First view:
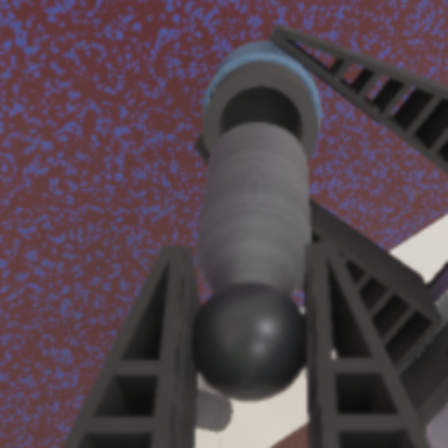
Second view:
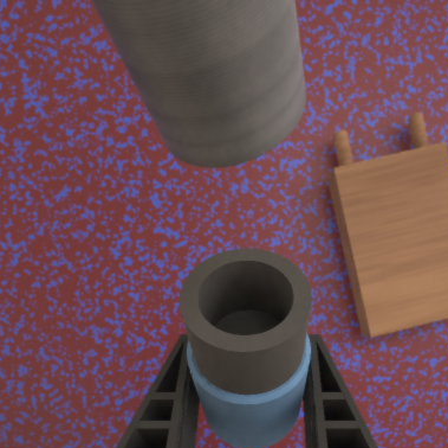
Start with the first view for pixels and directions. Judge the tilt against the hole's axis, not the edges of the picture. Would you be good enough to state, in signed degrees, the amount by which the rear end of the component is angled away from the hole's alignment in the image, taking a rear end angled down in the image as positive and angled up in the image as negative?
+15.2°

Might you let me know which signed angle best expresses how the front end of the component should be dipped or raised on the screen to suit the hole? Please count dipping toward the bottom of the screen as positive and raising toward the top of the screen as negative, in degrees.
+15.2°
